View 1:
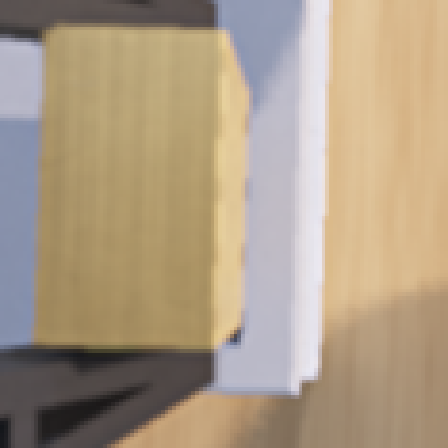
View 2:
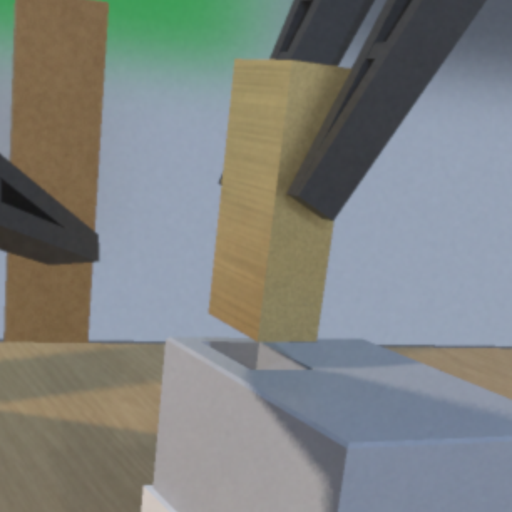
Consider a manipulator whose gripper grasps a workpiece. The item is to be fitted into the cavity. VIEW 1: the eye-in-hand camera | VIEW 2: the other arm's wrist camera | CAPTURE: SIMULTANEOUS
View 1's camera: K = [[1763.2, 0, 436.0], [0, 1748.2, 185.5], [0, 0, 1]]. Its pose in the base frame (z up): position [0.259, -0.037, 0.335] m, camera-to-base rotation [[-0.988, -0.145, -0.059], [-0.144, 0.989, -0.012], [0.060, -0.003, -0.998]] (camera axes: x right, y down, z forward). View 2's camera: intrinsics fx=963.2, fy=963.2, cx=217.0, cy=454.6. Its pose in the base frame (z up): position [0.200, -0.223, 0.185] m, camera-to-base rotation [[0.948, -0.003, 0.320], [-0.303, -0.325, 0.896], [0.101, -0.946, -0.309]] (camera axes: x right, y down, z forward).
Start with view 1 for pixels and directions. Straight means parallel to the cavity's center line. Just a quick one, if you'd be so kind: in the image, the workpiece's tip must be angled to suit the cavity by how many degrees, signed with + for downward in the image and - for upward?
-2°
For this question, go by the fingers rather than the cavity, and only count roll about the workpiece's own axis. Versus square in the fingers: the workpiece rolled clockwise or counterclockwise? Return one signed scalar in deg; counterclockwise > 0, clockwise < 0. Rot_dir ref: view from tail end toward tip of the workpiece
-1
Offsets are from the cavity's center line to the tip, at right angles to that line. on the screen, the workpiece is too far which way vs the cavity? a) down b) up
b
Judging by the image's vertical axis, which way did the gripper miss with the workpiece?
Up
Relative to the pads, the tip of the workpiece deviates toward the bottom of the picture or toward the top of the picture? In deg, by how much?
3 deg down
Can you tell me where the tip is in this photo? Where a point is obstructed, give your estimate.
[179, 205]
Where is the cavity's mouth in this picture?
[175, 228]
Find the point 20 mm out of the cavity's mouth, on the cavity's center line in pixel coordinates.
[157, 233]
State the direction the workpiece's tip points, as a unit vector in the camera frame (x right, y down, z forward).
[-0.07, 0.04, 1.00]
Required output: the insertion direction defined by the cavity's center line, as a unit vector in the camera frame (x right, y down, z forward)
[-0.06, 0.00, 1.00]
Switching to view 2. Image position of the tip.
[260, 327]
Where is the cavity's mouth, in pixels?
[255, 354]
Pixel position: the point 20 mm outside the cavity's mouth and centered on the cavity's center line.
[266, 262]
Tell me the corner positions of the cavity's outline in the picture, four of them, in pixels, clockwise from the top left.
[200, 341], [259, 342], [314, 369], [250, 369]
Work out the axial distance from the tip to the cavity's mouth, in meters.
0.0066
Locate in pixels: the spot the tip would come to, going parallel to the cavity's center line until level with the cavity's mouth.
[256, 357]
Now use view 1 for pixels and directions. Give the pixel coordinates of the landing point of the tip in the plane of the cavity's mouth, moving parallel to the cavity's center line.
[184, 205]
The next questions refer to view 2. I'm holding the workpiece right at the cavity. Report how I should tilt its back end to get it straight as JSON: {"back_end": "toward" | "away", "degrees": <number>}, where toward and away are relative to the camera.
{"back_end": "away", "degrees": 2}
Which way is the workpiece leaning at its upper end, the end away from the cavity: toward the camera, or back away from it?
Toward the camera
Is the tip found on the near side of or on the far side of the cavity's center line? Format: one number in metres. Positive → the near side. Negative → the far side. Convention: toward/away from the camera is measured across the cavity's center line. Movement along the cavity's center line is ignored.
0.0028
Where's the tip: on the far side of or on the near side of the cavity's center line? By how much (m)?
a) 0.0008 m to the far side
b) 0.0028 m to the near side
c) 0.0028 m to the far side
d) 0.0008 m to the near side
b
